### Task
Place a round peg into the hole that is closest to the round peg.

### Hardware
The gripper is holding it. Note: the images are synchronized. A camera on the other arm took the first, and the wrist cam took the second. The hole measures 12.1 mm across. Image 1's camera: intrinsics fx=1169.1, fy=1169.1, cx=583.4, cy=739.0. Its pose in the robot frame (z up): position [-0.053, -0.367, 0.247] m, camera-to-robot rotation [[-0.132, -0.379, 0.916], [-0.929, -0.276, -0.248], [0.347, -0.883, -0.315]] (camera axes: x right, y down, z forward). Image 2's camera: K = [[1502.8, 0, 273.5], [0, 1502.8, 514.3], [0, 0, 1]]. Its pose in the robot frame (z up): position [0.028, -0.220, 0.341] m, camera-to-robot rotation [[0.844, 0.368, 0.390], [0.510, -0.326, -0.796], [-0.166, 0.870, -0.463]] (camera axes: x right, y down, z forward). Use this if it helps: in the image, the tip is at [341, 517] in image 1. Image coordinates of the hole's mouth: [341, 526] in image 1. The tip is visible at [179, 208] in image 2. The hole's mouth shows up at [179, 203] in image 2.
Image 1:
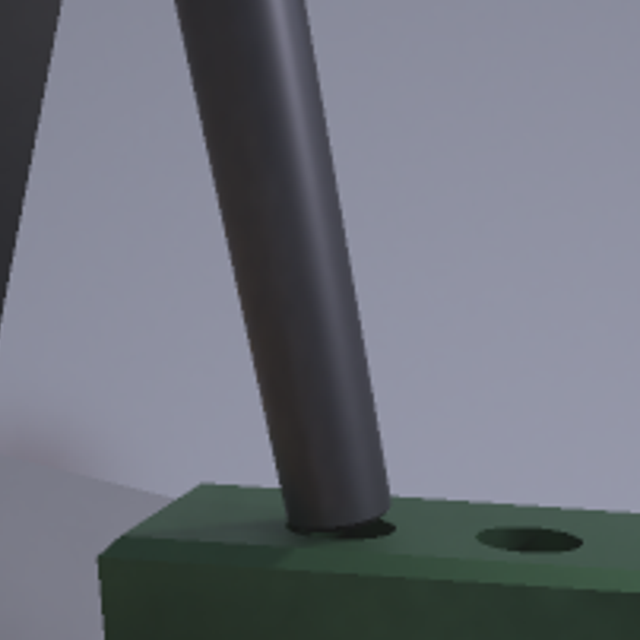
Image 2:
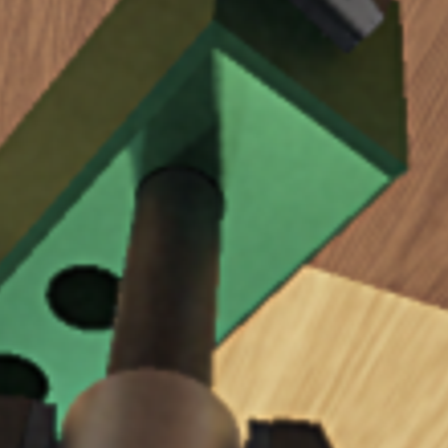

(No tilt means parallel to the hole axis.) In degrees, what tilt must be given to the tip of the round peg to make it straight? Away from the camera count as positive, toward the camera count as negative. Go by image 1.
-4°
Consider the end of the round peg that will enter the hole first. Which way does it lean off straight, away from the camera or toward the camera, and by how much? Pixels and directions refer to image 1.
Away from the camera, 4°
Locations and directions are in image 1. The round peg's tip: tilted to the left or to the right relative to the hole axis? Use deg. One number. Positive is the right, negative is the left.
10
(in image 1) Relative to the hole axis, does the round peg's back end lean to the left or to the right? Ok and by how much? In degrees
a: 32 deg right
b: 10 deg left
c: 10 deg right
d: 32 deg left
b
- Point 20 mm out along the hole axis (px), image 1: [339, 336]
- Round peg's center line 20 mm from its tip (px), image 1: [304, 328]
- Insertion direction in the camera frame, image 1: [-0.07, 0.92, 0.39]
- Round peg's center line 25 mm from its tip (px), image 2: [168, 301]
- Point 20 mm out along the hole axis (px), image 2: [167, 302]
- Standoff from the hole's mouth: 1.0 mm
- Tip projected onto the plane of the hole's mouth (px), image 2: [179, 203]
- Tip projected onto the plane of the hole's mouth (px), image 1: [341, 526]
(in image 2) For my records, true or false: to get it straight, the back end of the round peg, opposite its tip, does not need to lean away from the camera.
False
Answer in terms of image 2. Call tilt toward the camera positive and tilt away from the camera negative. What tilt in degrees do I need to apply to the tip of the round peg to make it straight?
+11°
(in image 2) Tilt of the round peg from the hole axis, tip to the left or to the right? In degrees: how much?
0 deg
